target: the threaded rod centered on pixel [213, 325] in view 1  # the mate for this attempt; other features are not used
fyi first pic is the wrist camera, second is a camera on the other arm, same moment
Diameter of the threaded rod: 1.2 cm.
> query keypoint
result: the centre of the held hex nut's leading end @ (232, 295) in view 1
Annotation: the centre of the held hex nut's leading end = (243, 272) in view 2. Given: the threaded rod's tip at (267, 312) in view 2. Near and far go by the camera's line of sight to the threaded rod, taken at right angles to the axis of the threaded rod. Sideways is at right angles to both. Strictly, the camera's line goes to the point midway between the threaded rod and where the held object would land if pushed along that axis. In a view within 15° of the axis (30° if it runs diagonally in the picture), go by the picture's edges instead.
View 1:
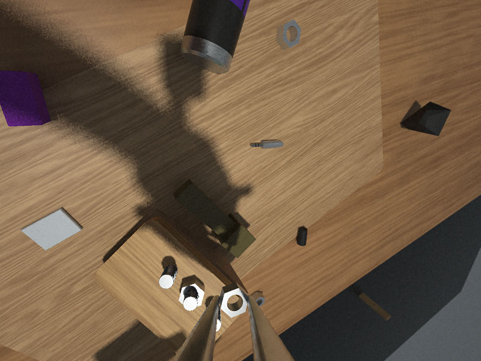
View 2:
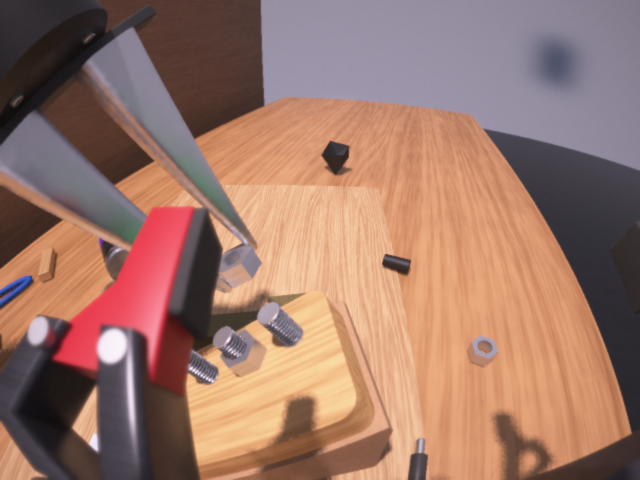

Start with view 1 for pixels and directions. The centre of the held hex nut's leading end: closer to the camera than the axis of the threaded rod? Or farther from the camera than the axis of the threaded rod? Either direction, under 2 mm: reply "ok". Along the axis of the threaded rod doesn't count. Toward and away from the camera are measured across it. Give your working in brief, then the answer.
View 1: leading end at (232, 295), threaded rod at (213, 325)
View 2: leading end at (243, 272), threaded rod at (267, 312)
Let g be the gap along the axis, d the offset away from view 1's camera, and s the offset to the right in view 1
s ≈ 16.3 mm
In view 1 it looks -18.6 mm out along the axis: 0.55 g + 0.83 d - 0.06 s = -18.6
In view 2 it looks 22.5 mm out along the axis: 0.79 g - 0.58 d + 0.23 s = 22.5
Solving: g = 5.5 mm, d = -24.9 mm
Answer: Closer
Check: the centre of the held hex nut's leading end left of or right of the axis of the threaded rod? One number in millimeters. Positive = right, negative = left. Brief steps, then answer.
Leading end at (232, 295), threaded rod at (213, 325)
Gap along the axis ≈ 5.7 mm
Pushed straight on, it lands at (231, 292)
Its miss has a component of 20.3 px right
Scale that way ≈ 1.25 px/mm
Offset = 20.3 / 1.25 = 16.2 mm
Answer: 16.2
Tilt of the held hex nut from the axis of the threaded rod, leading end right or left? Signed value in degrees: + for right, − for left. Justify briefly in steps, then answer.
Leading end at (232, 295)
10 mm back along its center line: (234, 302)
If it were straight, that would be at (233, 302)
The difference has a component of 1.6 px right
At about 1.35 px/mm, that's 1.6 / 1.35 = 1.2 mm
Its tail end leans asin(1.2 / 10) = 7° that way, so its leading end points left
Answer: -7
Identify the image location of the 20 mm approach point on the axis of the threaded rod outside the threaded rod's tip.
(214, 343)
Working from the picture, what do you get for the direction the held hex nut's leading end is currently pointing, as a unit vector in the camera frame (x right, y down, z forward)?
[-0.22, -0.01, 0.98]
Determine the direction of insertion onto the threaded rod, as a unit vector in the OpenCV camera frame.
[-0.10, -0.01, 1.00]
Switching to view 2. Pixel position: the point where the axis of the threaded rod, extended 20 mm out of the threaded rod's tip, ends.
(239, 285)
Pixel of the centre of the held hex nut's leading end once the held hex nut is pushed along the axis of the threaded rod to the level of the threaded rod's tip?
(250, 279)
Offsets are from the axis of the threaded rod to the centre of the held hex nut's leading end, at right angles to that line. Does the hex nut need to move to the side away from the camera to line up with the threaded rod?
No
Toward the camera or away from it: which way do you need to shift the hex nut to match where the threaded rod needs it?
Toward
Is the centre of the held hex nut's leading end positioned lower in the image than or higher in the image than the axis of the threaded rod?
Higher
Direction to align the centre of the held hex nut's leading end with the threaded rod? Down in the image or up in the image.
Down
